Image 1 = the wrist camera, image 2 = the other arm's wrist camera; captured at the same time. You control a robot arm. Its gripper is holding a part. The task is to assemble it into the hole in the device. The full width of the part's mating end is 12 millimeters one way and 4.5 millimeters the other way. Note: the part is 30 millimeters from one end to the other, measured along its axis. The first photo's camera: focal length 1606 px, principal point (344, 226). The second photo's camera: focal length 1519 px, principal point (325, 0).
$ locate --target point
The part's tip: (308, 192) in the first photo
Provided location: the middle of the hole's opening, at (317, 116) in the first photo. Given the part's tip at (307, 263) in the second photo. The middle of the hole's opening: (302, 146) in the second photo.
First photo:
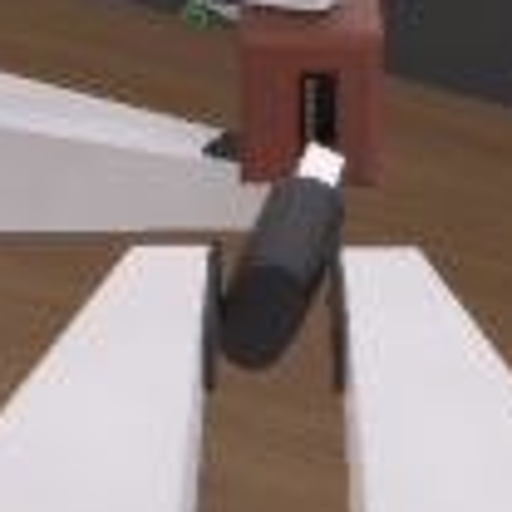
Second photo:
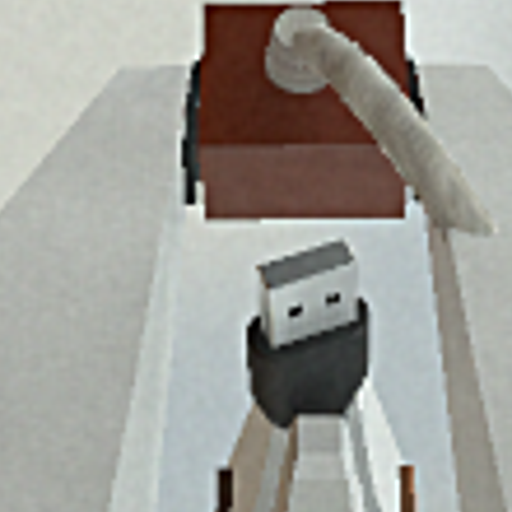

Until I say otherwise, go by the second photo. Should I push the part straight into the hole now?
Not yet. Tilt the part's rear end 10 deg to the far side, pivoting on its tip. Roll it 21 deg counterclockwise, as seen from its rear end. Shift the part 0.0015 m to the far side. Then guide it straight in.

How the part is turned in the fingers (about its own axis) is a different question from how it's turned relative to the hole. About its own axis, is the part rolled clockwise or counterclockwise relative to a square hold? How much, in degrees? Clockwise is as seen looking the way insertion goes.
Clockwise, 21 deg

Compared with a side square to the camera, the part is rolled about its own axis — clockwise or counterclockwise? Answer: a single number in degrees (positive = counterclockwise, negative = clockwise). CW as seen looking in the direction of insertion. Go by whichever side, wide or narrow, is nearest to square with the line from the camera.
-21
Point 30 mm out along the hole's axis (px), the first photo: (322, 217)
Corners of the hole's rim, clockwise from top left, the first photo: (298, 70), (337, 71), (335, 160), (297, 159)
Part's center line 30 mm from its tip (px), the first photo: (261, 317)
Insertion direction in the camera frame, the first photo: [-0.03, -0.45, 0.89]
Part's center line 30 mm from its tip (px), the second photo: (309, 400)
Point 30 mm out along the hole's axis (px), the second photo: (304, 274)
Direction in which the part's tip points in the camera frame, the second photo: [0.00, -0.75, -0.66]
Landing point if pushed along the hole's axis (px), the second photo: (306, 157)
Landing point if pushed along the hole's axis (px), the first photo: (305, 112)
